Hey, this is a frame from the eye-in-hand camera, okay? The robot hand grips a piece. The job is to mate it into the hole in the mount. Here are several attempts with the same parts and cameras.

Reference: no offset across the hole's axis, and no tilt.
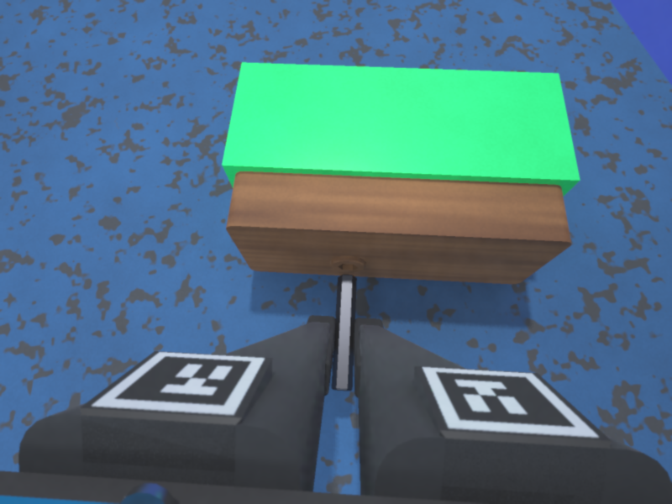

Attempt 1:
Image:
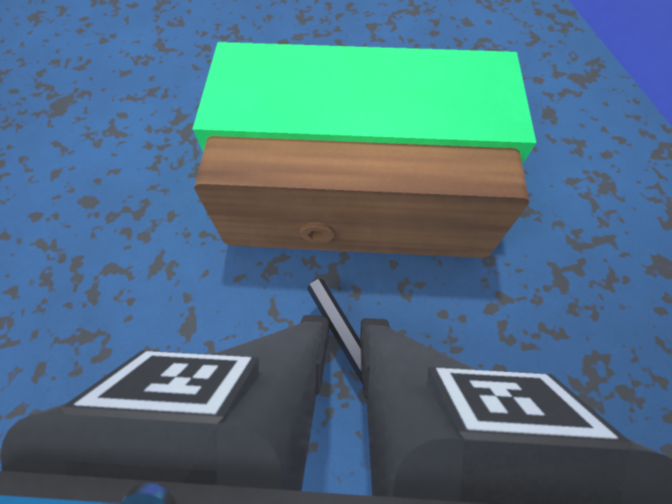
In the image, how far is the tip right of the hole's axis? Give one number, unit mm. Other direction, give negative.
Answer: 0.5
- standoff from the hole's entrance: 14.7 mm

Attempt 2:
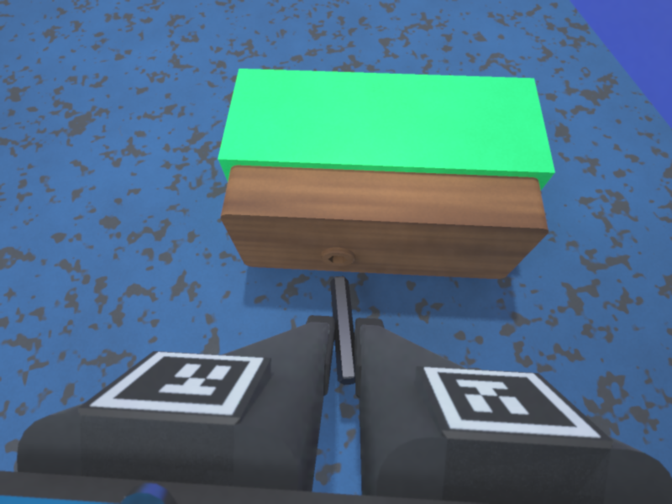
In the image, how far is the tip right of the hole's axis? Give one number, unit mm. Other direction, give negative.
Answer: 0.9
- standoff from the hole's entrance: 6.5 mm

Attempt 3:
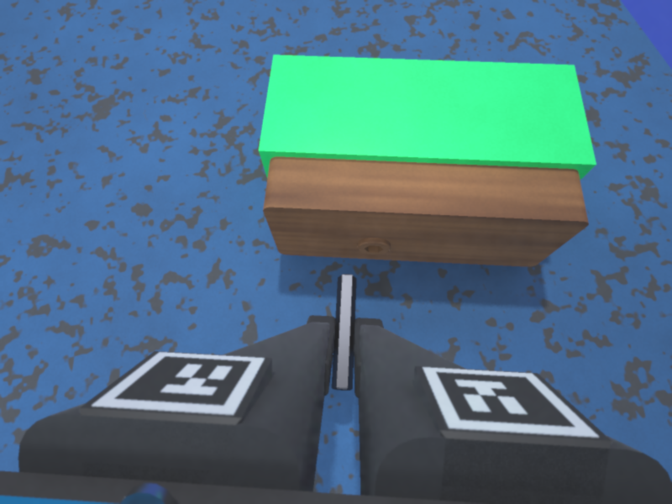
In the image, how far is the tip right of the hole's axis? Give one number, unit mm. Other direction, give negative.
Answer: -8.1
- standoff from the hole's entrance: 11.3 mm

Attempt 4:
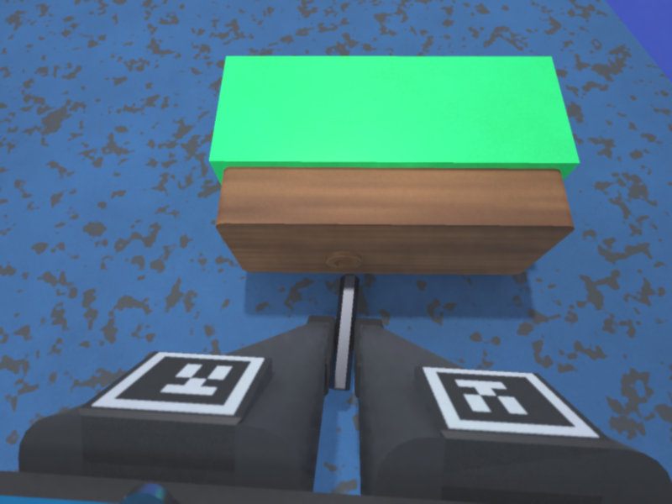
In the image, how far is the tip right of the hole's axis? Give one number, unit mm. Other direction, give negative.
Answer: 1.8
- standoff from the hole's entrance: 2.6 mm

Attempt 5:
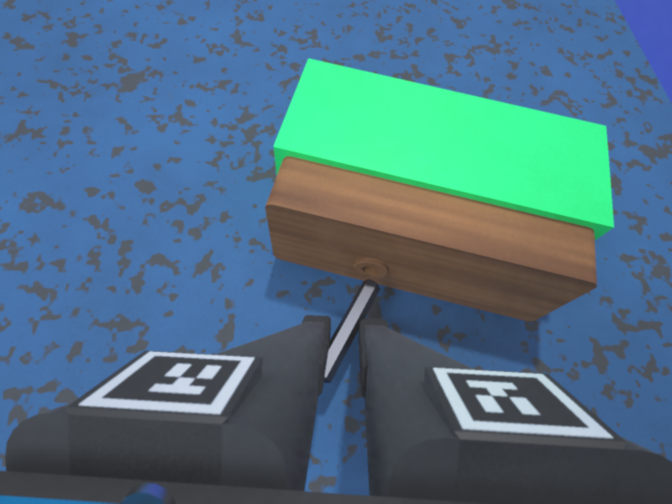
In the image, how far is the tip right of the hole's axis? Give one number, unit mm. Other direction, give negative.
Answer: 1.4
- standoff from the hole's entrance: 3.9 mm

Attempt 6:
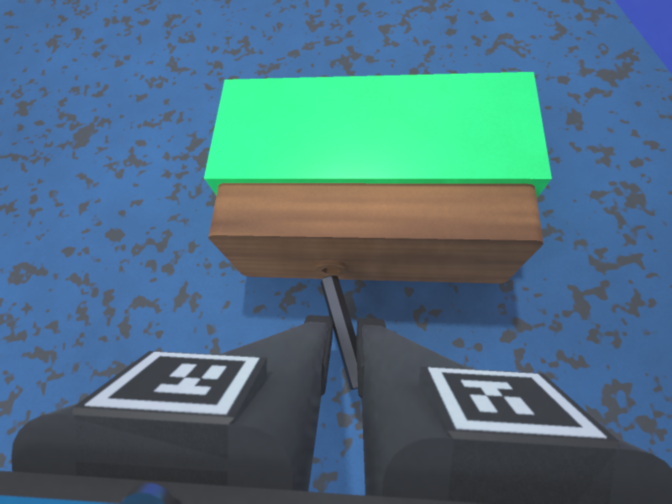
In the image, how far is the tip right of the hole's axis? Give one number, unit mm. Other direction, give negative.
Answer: -0.5
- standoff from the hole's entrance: 3.9 mm

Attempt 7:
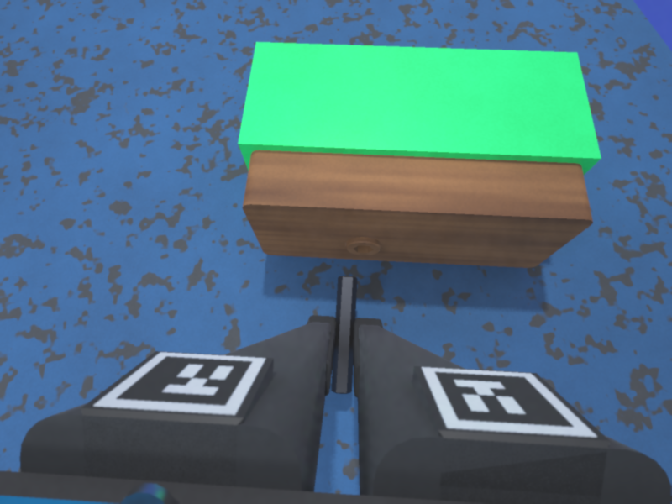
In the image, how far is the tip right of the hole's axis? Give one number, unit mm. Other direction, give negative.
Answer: -4.4
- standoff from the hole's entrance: 9.3 mm
